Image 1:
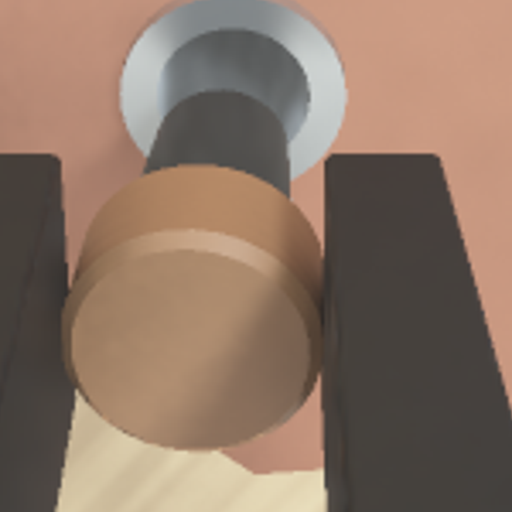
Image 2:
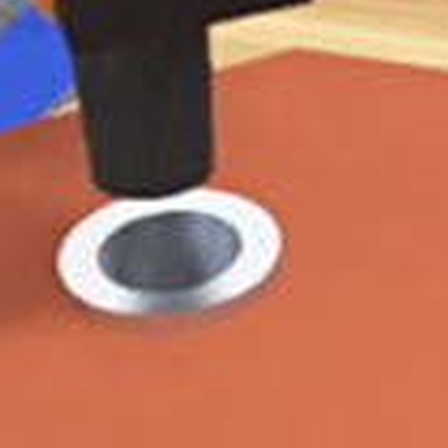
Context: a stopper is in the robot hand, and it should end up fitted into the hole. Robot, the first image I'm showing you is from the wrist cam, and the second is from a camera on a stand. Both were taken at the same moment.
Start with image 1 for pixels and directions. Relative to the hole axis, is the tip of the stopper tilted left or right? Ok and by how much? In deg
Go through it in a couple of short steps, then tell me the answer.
Tip at x=222, y=149
20 mm back along its center line: x=202, y=274
If it were straight, that would be at x=214, y=282
The difference has a component of 12.2 px left
At about 12.95 px/mm, that's 12.2 / 12.95 = 0.9 mm
Its back end leans asin(0.9 / 20) = 3° that way, so its tip points right
Answer: Right, 3°

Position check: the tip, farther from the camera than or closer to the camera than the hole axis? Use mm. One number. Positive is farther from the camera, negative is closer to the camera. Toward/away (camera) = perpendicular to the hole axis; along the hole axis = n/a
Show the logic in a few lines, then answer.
Image 1: tip at x=222, y=149, hole at x=233, y=97
Image 2: tip at x=152, y=170, hole at x=169, y=250
Let g be the gap along the axis, d the offset away from image 1's camera, and s the offset to the right in image 1
s ≈ -0.8 mm
In image 1 it looks 4.7 mm out along the axis: 0.48 g + 0.88 d = 4.7
In image 2 it looks 7.8 mm out along the axis: 0.83 g - 0.06 d - 0.55 s = 7.8
Solving: g = 8.9 mm, d = 0.5 mm
Answer: 0.5
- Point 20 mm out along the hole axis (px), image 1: x=227, y=214
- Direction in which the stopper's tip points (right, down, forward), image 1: [0.04, -0.37, 0.93]
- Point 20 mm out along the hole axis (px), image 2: x=145, y=75
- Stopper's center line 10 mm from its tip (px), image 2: x=143, y=78
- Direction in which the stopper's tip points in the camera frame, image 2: [0.08, 0.87, 0.49]
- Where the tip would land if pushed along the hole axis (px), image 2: x=163, y=247
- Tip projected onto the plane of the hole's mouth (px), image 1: x=224, y=101

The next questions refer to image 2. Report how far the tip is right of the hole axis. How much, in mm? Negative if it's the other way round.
-0.5

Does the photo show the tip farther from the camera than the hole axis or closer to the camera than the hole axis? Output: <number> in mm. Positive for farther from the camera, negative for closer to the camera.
0.7
